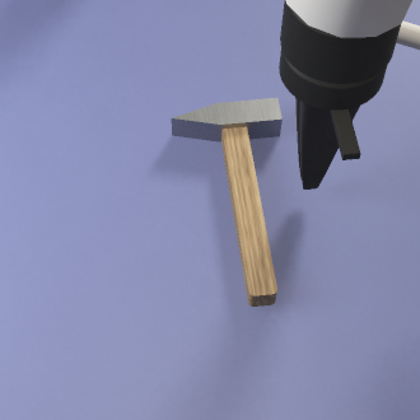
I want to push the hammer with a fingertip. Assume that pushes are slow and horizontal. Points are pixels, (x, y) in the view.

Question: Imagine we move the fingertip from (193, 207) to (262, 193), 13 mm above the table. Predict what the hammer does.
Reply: It slides, and turns counterclockwise by about 20° (seen from above).
